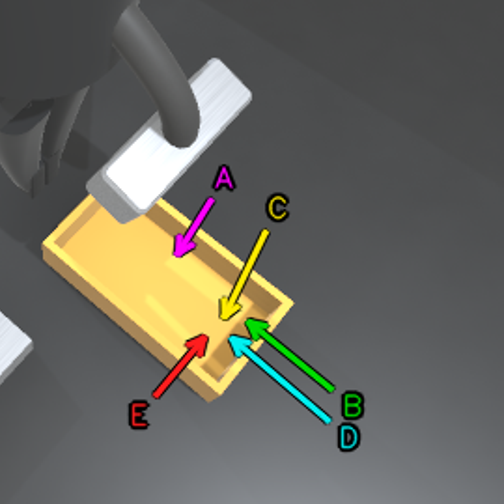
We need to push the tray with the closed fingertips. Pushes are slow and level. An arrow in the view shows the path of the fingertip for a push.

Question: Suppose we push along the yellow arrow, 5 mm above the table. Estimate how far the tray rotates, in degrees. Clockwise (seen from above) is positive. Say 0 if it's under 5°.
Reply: 31
